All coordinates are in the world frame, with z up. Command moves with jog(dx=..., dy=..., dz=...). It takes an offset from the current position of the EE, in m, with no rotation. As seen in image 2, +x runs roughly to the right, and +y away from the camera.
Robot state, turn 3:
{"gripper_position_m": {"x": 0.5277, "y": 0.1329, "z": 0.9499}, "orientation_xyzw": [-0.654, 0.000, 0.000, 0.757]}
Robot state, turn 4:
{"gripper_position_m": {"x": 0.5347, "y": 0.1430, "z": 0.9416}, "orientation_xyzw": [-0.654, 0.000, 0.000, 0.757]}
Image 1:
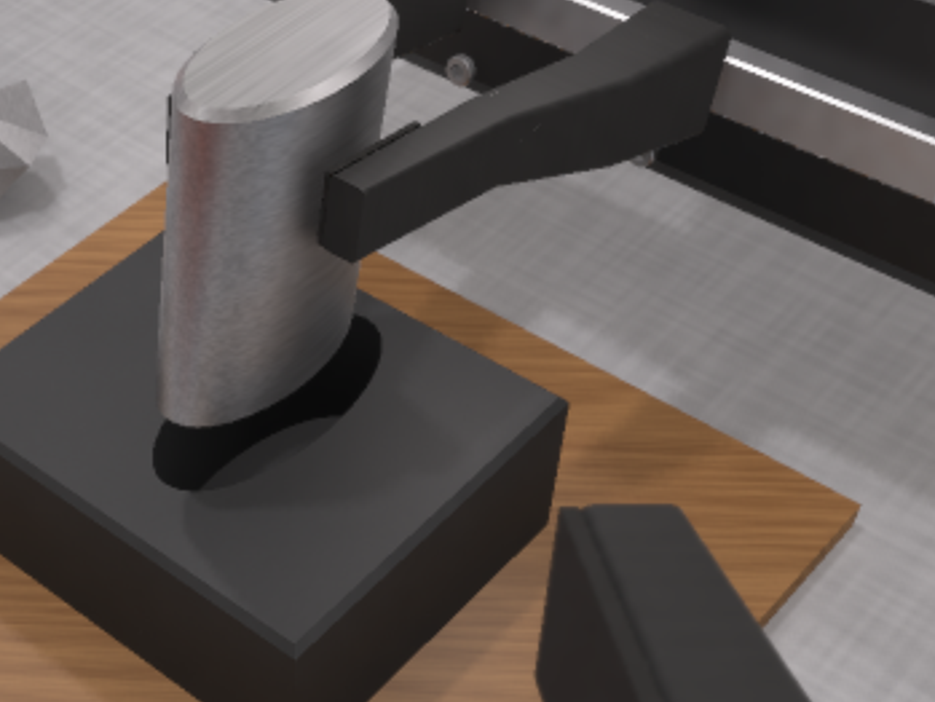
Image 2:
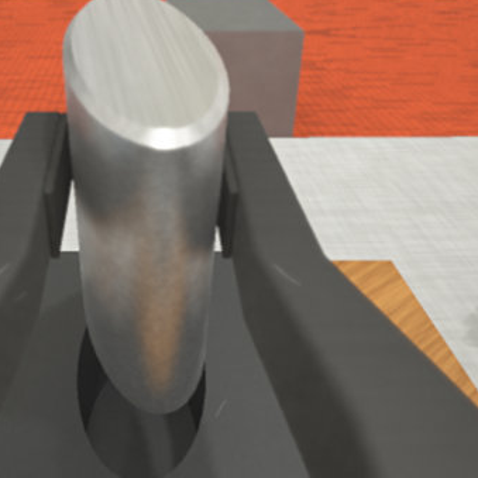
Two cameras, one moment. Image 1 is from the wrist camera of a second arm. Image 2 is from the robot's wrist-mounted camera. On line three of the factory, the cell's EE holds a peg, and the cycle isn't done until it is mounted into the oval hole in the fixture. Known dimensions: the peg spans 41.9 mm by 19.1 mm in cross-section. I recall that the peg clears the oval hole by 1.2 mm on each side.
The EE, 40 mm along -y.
jog(dx=0.0000, dy=-0.0400, dz=0.0000)
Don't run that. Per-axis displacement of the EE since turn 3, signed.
{"x": 0.0070, "y": 0.0101, "z": -0.0083}
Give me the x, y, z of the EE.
{"x": 0.5347, "y": 0.1430, "z": 0.9416}
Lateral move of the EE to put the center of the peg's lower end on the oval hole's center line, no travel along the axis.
jog(dx=0.0000, dy=-0.0026, dz=0.0000)
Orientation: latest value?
[-0.654, 0.000, 0.000, 0.757]
